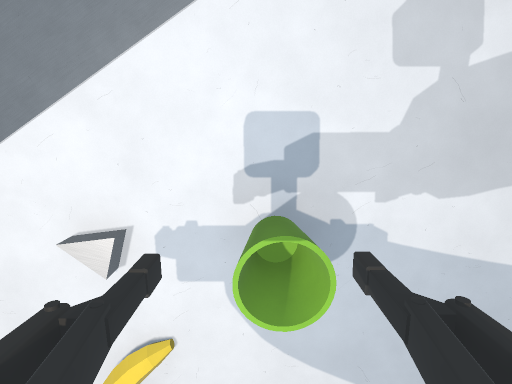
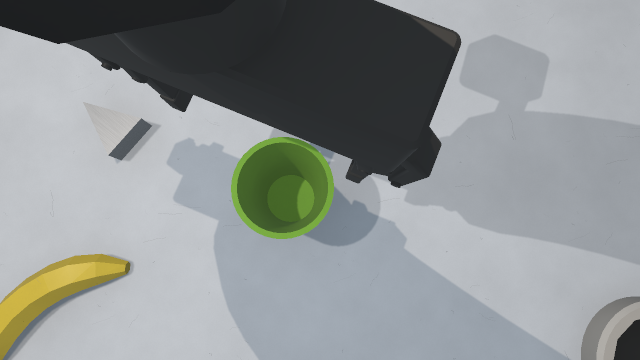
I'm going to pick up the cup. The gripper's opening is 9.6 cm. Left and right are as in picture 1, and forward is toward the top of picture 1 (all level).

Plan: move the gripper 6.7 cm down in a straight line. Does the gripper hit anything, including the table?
No.
